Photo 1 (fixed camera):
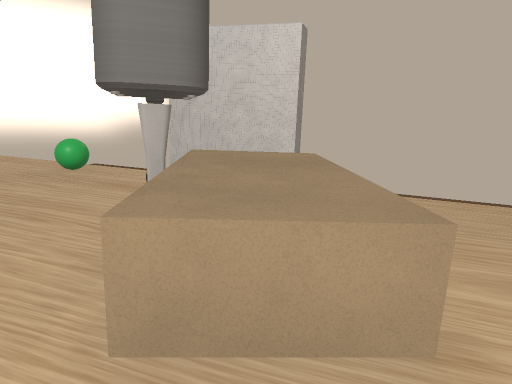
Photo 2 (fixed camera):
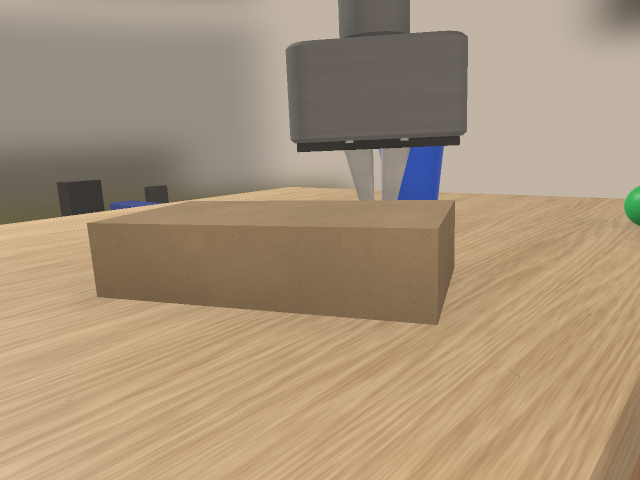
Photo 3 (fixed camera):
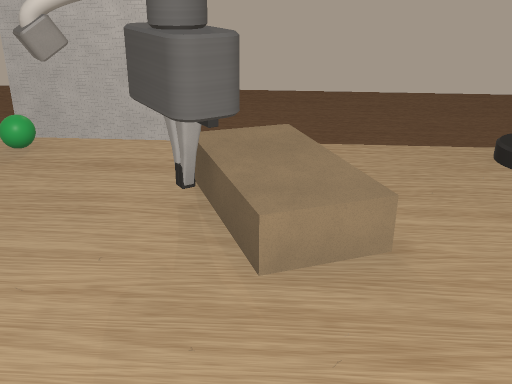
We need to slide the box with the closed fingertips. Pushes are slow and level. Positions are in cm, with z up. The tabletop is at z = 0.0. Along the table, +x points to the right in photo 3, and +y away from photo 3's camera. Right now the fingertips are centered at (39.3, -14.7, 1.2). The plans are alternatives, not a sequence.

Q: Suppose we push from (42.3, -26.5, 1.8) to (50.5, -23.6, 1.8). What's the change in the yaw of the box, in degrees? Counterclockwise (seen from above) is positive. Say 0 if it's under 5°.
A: 28

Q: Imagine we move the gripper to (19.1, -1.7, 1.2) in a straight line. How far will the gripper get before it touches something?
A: About 21.9 cm

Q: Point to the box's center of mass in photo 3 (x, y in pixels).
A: (276, 183)
